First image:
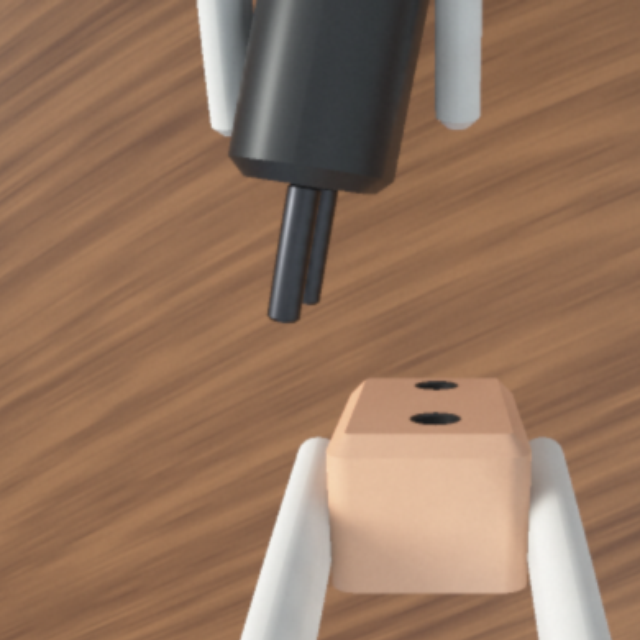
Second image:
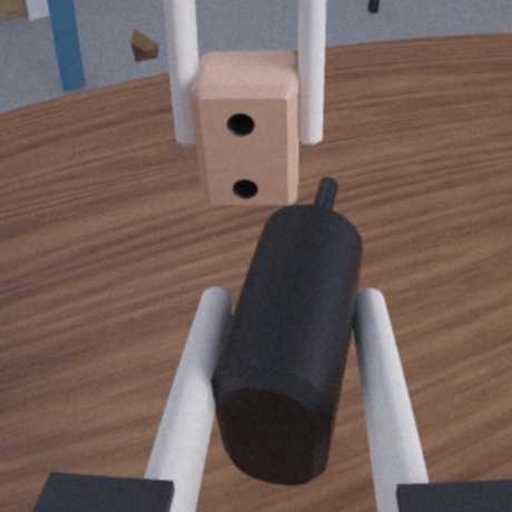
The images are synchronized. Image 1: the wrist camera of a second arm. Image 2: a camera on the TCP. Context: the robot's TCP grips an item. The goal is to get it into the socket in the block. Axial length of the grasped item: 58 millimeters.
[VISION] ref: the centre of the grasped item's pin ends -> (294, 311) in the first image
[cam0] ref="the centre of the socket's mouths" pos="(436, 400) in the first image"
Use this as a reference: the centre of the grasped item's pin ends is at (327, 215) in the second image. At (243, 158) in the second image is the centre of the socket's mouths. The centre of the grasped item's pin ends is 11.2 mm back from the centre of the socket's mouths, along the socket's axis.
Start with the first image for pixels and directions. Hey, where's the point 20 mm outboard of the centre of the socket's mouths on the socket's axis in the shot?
(435, 249)
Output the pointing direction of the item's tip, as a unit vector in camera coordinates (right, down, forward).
[-0.19, 0.93, 0.32]
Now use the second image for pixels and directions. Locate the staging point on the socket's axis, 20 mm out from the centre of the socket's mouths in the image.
(235, 215)
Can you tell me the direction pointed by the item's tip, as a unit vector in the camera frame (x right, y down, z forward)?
[0.19, -0.76, 0.62]
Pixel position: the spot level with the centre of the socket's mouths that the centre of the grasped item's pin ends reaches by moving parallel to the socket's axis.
(326, 184)
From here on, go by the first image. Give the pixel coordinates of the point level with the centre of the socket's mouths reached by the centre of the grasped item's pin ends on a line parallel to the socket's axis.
(297, 388)
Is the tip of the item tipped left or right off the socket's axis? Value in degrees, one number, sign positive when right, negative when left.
-11
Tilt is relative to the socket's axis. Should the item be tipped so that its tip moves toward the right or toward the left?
Its tip should move toward the right.
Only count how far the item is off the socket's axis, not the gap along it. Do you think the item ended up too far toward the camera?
No
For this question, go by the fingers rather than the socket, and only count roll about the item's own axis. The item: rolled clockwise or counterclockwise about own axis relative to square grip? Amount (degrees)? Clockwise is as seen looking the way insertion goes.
0 degrees
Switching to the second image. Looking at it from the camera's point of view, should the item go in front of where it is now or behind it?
front
